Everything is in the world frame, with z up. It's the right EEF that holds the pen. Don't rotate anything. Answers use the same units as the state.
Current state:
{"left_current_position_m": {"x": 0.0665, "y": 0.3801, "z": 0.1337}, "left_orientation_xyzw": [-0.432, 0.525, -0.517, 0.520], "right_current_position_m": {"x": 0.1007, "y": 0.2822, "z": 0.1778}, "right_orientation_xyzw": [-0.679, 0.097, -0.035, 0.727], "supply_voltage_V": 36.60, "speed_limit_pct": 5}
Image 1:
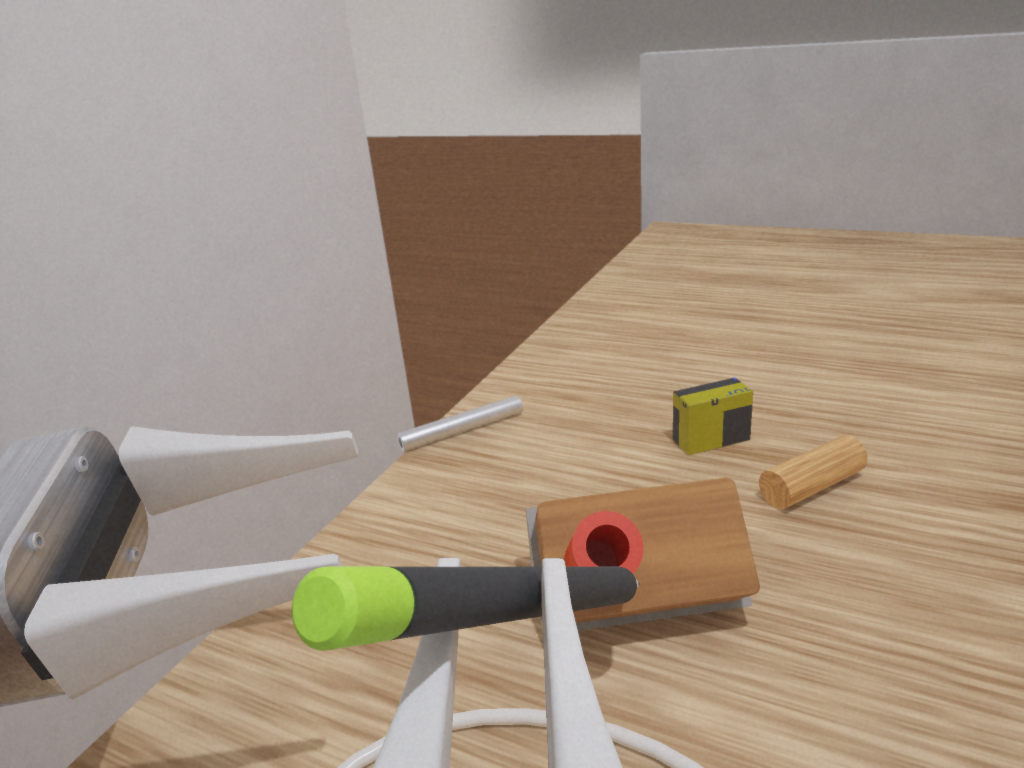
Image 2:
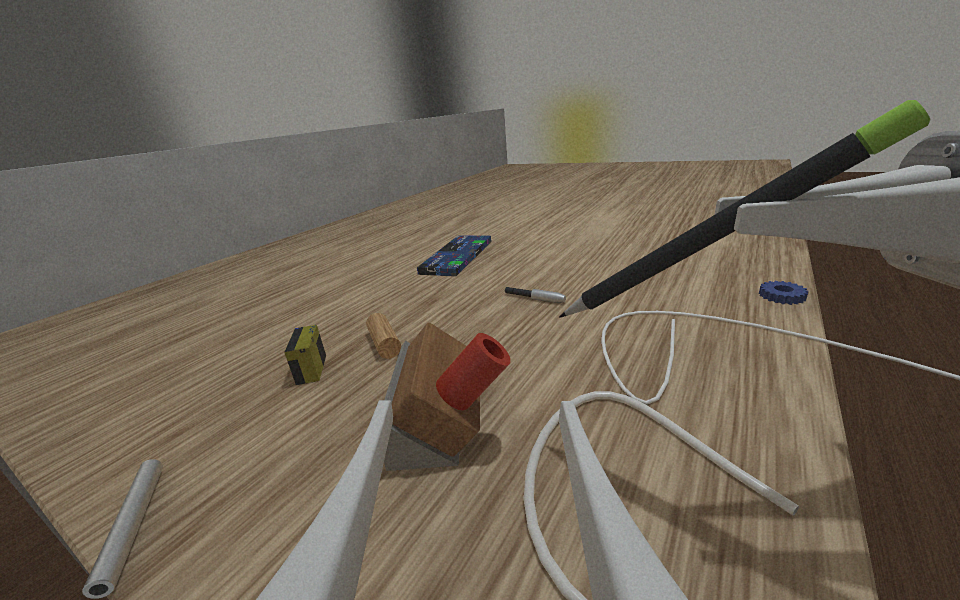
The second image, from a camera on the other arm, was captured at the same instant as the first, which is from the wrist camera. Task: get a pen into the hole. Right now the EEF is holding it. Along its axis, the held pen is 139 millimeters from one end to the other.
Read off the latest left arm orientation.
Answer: [-0.432, 0.525, -0.517, 0.520]

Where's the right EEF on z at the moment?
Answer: 0.1778
